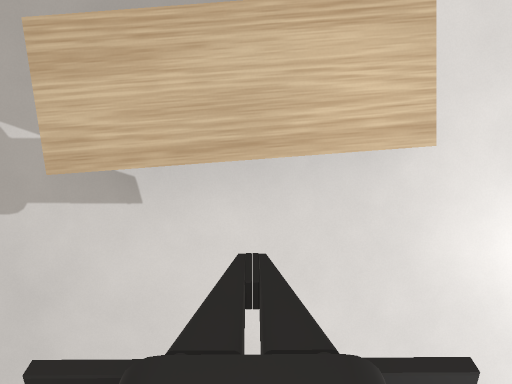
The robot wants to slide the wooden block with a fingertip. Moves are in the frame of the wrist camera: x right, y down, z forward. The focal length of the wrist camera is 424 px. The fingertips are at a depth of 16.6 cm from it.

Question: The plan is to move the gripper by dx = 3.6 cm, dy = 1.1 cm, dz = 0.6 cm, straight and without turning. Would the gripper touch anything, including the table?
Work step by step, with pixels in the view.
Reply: Path of the gripper's tip: (252, 265) to (340, 289)
Height above the table: 5.5 cm to 5.2 cm
Nothing is in the way.
Answer: No
